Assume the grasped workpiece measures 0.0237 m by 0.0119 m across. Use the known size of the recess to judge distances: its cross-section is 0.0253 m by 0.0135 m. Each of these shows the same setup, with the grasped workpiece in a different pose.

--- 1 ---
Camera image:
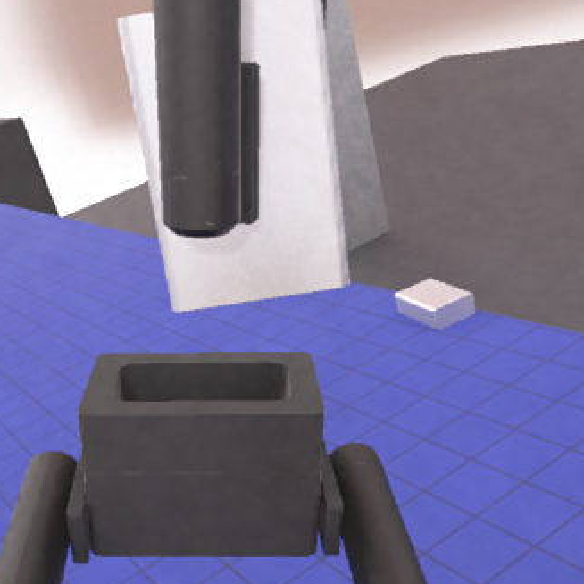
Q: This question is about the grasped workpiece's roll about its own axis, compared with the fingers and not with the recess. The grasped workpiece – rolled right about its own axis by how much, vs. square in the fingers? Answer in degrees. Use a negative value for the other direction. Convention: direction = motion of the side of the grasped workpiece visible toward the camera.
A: 22
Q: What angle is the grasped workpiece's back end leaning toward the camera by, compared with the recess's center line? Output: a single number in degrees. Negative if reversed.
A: -4
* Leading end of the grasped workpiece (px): (259, 288)
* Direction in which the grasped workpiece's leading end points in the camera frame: [0.16, 0.91, 0.38]

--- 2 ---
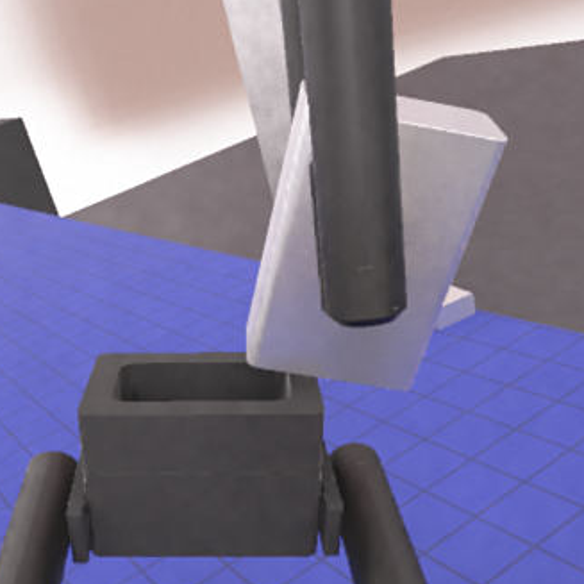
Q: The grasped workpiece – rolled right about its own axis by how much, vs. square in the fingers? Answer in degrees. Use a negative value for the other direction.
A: 2
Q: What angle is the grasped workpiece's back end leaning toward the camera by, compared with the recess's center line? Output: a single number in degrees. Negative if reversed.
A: 9
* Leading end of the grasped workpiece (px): (326, 357)
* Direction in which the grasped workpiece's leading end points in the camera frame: [-0.17, 0.79, 0.59]

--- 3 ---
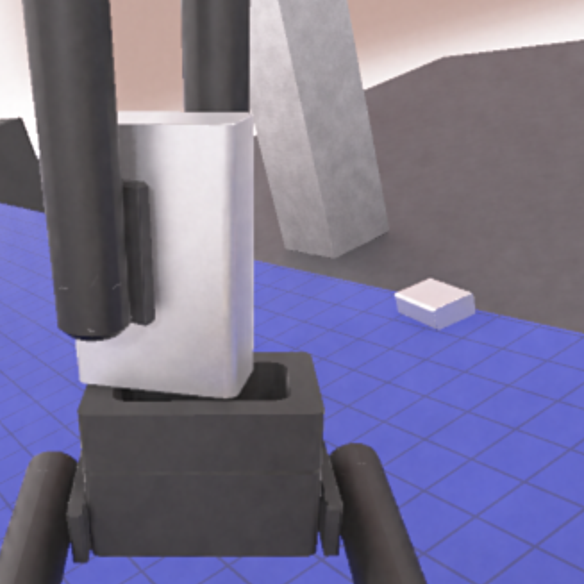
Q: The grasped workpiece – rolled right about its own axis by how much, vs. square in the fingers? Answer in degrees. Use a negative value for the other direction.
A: 17
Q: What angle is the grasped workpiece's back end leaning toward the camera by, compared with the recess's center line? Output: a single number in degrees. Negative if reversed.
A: 0
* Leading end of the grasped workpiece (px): (167, 374)
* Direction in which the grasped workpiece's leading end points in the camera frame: [0.02, 0.89, 0.45]

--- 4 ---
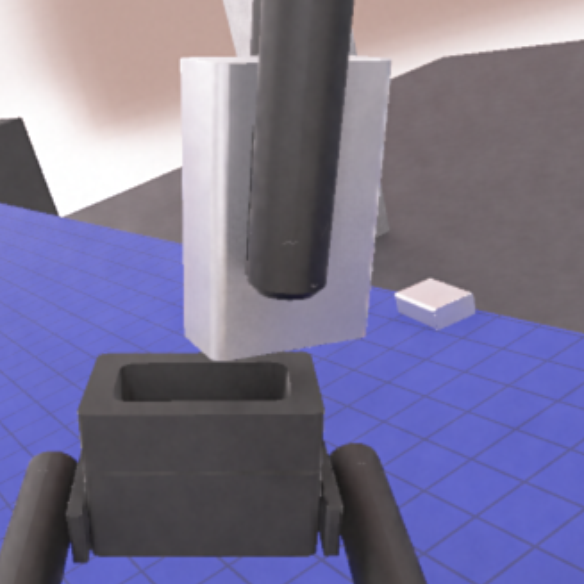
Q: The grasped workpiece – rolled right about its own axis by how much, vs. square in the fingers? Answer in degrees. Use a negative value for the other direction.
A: 25
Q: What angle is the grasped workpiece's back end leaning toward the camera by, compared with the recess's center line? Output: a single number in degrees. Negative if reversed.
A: 0
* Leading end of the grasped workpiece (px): (275, 335)
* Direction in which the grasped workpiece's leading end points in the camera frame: [0.00, 0.89, 0.45]

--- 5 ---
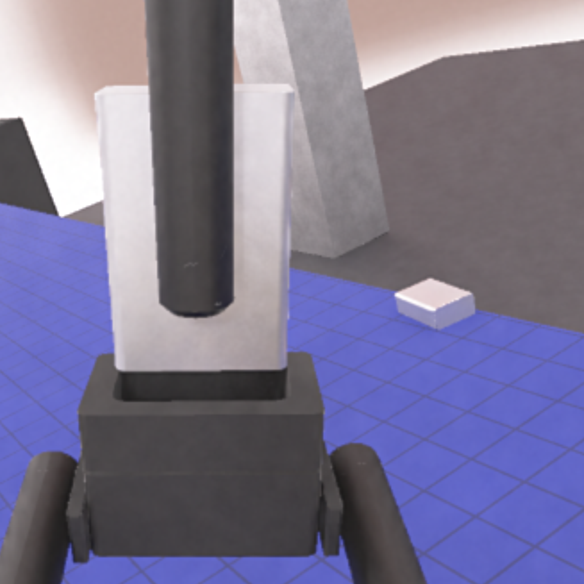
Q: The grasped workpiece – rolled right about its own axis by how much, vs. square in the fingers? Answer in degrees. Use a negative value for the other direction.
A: 0
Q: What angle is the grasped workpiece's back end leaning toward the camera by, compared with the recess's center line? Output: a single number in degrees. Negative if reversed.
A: 0
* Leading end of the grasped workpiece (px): (201, 354)
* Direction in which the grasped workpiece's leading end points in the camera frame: [0.02, 0.89, 0.45]

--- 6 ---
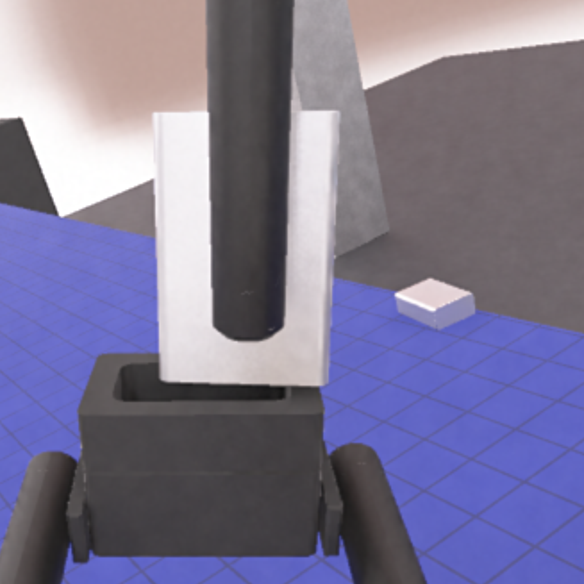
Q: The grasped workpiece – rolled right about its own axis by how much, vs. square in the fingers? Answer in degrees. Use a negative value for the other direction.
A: -6
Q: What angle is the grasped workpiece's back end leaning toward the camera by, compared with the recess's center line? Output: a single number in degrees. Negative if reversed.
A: -8
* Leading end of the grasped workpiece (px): (245, 372)
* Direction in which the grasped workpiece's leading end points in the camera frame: [0.01, 0.95, 0.32]

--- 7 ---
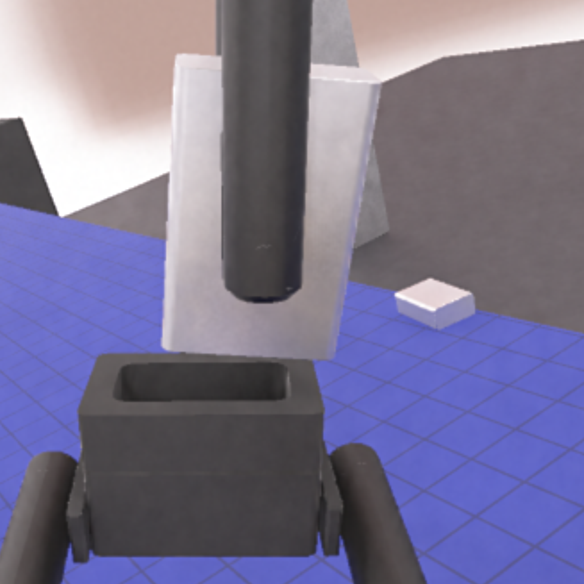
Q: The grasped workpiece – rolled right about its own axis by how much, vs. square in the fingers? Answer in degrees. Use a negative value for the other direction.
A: 0
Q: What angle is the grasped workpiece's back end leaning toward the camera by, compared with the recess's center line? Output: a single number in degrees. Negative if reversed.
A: 4
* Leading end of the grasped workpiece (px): (246, 337)
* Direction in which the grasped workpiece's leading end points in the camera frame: [-0.07, 0.86, 0.51]

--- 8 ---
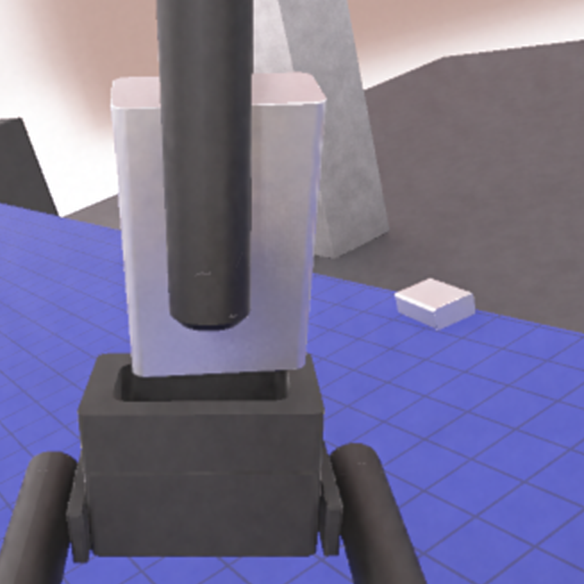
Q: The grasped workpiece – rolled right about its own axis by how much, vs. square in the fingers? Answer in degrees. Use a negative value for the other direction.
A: 7
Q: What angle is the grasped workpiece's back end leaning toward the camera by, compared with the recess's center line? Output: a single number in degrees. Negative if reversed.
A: 11
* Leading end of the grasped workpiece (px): (217, 349)
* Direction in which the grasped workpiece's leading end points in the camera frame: [0.01, 0.79, 0.62]
